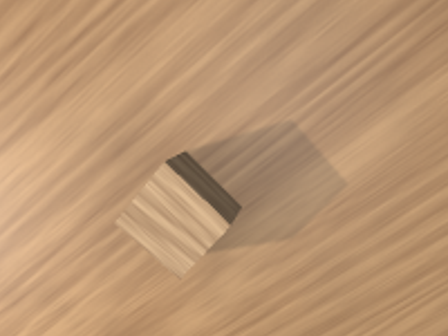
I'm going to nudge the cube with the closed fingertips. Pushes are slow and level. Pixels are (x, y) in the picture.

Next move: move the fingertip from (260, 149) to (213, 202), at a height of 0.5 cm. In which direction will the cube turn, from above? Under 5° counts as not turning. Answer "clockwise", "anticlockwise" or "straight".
clockwise
